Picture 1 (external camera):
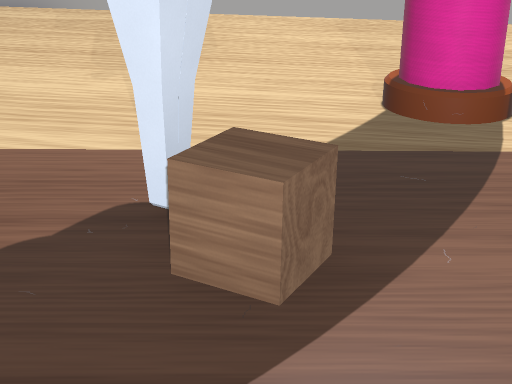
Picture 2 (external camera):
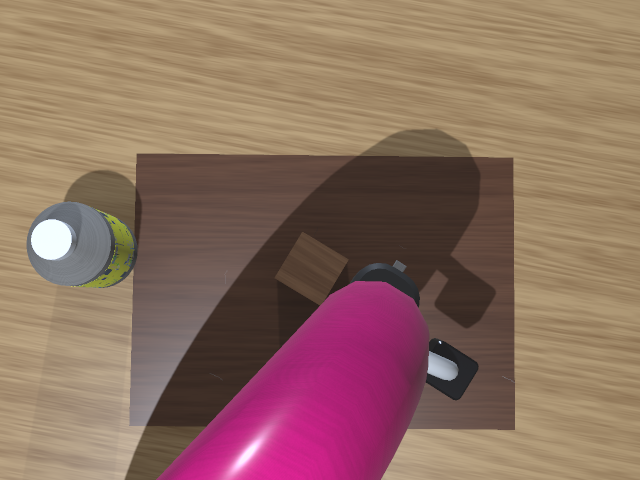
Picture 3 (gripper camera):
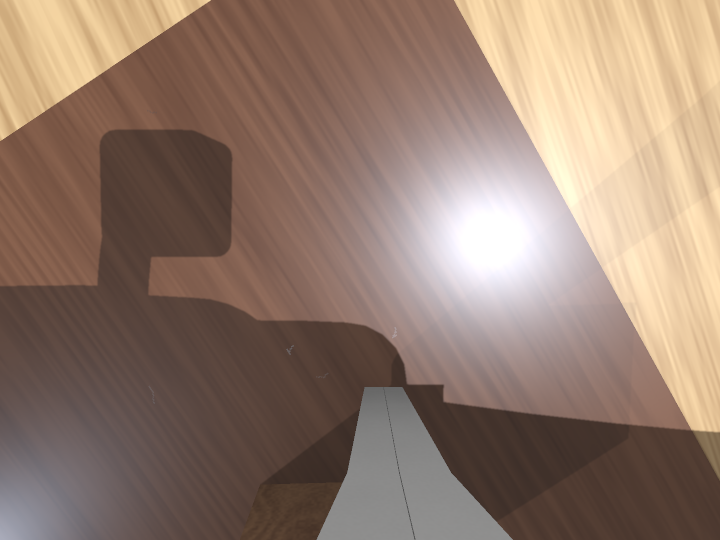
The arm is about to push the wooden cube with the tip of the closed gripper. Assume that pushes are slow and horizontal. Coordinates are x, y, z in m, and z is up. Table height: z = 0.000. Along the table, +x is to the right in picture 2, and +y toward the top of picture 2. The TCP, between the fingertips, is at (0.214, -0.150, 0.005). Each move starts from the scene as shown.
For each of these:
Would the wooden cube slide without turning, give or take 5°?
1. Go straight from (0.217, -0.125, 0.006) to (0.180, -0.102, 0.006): Yes
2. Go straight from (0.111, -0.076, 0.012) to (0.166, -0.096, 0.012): Yes
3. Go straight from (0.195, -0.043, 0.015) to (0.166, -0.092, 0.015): No
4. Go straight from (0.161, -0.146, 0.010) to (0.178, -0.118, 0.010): No
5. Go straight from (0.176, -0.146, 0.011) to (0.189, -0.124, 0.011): No
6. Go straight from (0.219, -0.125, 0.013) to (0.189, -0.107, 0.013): Yes
